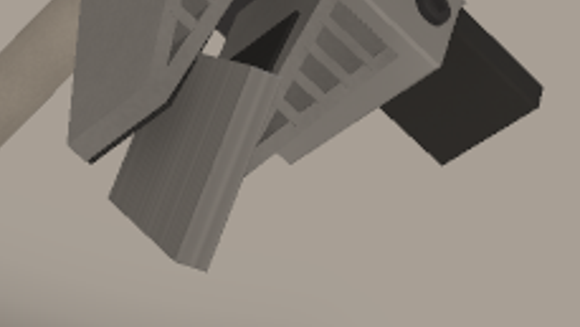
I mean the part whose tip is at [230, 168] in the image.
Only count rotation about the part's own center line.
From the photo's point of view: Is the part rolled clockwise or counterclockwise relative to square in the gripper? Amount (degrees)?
20.0 deg counterclockwise
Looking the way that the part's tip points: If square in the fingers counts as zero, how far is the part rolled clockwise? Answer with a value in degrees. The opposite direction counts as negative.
20.0
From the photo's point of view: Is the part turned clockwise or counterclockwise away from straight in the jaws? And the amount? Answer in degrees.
20.0 deg counterclockwise
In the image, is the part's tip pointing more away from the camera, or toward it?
Toward
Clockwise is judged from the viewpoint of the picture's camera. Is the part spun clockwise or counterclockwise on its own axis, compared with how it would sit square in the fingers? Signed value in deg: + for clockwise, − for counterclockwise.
-20.0
